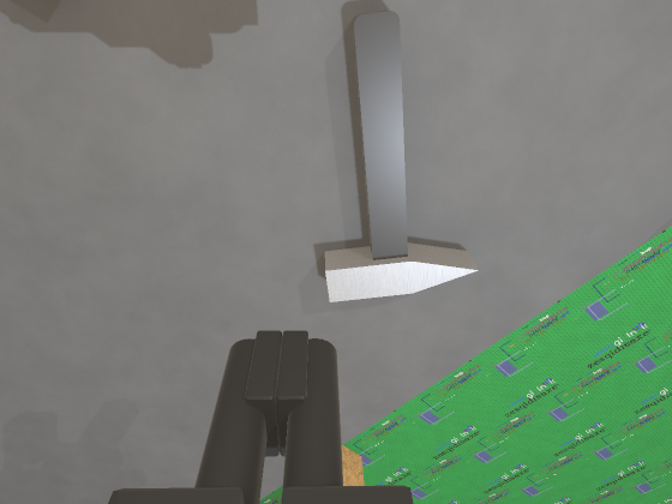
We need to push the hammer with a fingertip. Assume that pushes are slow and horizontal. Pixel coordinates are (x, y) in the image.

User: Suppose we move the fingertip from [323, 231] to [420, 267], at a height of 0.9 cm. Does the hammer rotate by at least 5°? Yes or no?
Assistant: Yes
